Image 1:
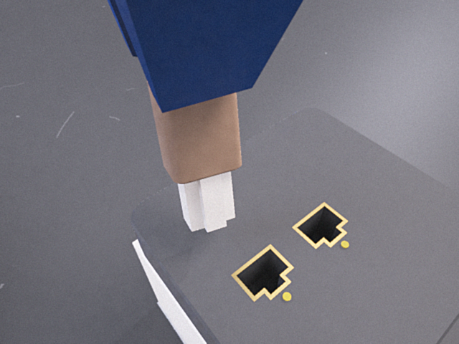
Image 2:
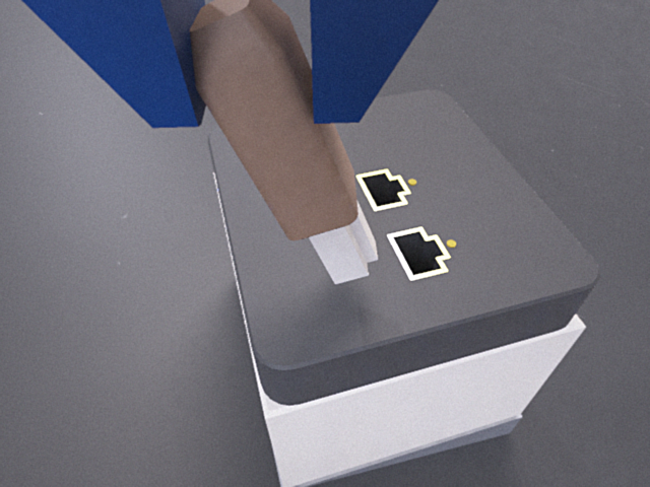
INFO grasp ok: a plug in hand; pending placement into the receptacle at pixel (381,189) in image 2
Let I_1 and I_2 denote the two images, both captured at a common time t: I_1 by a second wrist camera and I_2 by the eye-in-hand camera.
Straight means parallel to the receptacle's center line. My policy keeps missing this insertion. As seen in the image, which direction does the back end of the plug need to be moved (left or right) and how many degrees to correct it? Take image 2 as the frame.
Right, 21.0 degrees
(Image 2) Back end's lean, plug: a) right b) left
b
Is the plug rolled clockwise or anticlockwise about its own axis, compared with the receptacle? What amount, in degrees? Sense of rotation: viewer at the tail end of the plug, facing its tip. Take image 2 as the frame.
14.5° clockwise
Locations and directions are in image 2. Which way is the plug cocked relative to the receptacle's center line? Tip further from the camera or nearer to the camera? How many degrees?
1.5° nearer
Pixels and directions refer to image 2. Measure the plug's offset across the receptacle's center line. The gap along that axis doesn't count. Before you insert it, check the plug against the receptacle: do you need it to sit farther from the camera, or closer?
Farther
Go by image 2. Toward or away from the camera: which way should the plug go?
Away from the camera
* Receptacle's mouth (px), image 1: (320, 224)
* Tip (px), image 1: (209, 218)
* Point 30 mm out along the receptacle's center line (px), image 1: (347, 147)
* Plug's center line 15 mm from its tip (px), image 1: (202, 166)
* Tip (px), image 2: (350, 258)
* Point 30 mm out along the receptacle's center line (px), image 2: (392, 79)
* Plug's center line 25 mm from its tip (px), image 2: (300, 160)
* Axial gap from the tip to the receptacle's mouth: 0.0078 m
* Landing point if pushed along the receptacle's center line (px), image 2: (349, 282)
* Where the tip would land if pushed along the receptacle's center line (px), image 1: (210, 234)
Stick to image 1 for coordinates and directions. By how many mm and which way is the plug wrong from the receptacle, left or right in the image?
29.5 mm left
